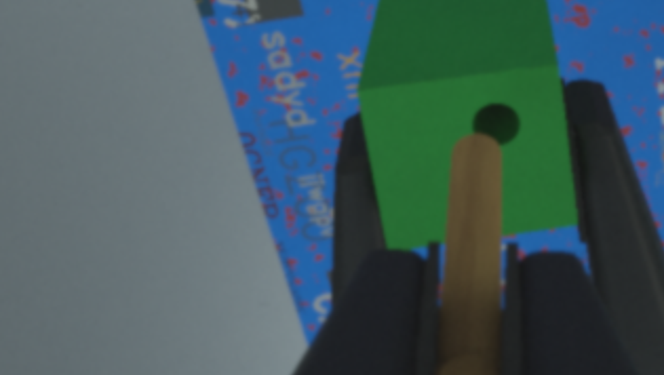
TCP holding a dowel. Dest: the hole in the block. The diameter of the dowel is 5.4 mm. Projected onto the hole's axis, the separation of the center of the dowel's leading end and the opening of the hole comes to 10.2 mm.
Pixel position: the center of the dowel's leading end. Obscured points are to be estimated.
[476, 153]
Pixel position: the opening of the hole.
[496, 124]
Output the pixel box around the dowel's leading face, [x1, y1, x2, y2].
[455, 135, 497, 170]
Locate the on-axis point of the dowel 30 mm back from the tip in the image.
[469, 338]
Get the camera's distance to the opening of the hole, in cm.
13.2 cm
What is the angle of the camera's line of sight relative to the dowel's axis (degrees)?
31°
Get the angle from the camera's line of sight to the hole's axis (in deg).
26°
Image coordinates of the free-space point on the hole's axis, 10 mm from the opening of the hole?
[497, 164]
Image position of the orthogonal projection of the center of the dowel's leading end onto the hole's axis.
[497, 165]
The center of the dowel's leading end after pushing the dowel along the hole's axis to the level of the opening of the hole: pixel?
[476, 112]
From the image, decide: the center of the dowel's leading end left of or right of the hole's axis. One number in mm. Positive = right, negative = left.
-2.3
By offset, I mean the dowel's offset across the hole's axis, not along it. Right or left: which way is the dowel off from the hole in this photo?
It's off to the left.
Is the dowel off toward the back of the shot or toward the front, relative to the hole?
Toward the front
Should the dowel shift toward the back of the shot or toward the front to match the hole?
Toward the back
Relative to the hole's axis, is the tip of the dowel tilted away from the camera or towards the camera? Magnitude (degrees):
Towards, 4°
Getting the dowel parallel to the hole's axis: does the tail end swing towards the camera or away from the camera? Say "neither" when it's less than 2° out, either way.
Towards
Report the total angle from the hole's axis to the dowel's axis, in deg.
4°
